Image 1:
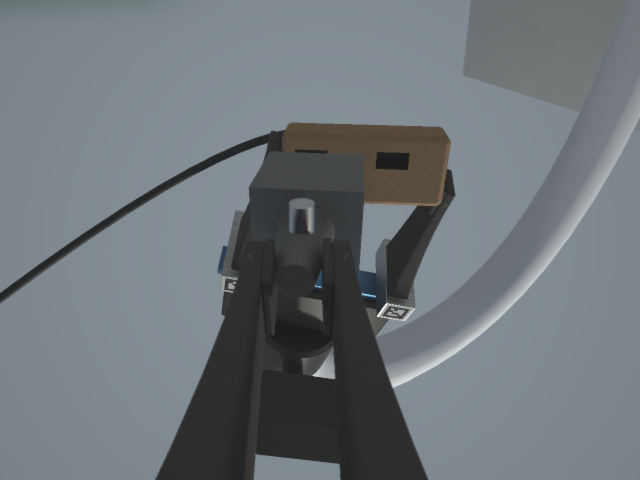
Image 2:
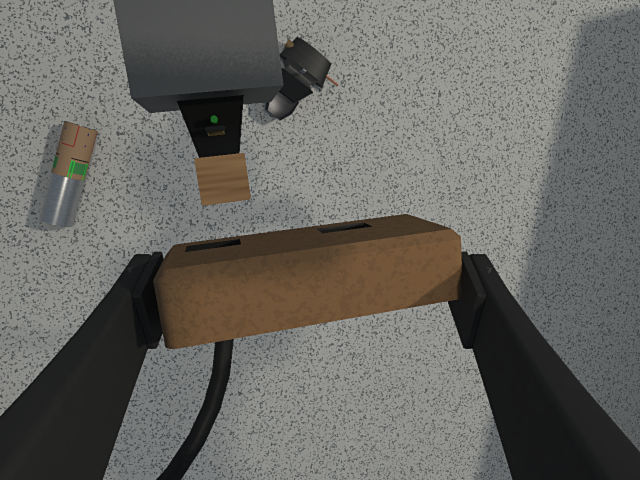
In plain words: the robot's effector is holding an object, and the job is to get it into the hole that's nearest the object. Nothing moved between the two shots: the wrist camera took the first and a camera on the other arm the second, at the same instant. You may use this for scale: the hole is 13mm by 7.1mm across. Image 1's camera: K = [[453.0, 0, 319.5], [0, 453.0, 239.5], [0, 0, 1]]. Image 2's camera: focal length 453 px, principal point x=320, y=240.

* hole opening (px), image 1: x=311, y=158
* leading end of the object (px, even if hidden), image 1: x=320, y=166
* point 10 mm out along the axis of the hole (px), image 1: x=309, y=167
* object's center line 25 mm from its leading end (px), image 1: x=315, y=189
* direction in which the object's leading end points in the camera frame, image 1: [0.07, -0.46, 0.88]
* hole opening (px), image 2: x=213, y=245
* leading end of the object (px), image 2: x=226, y=201
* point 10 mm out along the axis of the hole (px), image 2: x=207, y=204
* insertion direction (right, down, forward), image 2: [0.09, 0.97, 0.21]
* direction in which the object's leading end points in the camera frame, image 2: [0.12, 0.98, 0.18]
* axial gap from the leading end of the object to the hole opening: 9.9 mm
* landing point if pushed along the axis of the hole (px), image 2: x=232, y=242
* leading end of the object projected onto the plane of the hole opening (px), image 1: x=322, y=157

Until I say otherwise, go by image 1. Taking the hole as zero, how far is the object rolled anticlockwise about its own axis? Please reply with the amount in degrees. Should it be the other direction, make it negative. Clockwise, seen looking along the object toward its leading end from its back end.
0

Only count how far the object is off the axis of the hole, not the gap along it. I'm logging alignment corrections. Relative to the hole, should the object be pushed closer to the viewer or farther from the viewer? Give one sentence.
It should be pushed farther from the viewer.

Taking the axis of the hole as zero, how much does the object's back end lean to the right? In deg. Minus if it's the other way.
-1

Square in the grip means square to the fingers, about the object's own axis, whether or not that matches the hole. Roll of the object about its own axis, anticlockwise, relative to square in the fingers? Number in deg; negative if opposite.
-1

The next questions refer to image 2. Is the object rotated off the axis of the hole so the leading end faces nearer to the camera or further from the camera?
nearer

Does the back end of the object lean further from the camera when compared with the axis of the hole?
yes

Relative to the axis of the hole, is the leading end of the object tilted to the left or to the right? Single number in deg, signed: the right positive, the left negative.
+1

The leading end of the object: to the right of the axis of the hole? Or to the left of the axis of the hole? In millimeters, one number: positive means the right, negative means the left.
+4.5
